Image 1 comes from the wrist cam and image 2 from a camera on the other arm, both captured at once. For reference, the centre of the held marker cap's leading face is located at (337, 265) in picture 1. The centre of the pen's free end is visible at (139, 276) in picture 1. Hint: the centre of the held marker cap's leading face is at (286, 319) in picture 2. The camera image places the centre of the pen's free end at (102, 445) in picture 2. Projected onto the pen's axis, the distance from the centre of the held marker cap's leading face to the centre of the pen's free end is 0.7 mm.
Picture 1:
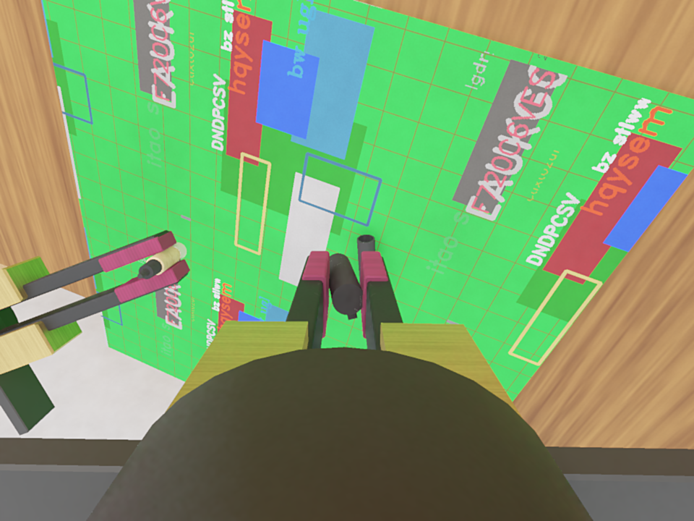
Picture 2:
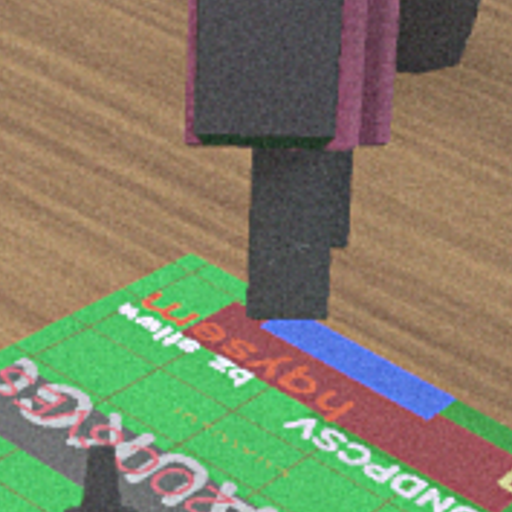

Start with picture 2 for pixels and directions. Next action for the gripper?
Swing the held marker cap's tail end 5.9° toward the viewer, pivoting on its leading end. Shift the held marker cap 19 mm to the left and 87 mm toward the viewer. Then guide it straight on.

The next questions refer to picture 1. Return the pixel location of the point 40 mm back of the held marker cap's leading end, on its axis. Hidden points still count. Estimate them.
(346, 293)

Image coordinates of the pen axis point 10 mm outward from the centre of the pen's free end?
(128, 283)

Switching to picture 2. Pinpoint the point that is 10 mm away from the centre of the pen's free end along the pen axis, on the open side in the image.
(104, 331)

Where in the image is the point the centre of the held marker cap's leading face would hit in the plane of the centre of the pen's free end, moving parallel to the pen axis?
(286, 324)

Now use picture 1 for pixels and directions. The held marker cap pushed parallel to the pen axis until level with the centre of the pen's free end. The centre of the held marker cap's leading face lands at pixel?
(337, 264)

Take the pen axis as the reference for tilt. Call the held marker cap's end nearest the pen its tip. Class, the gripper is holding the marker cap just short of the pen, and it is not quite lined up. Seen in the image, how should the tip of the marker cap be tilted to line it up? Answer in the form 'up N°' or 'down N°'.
up 2.1°

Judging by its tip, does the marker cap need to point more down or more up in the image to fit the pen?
up

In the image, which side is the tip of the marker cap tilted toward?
Left

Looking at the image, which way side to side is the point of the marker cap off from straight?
Left
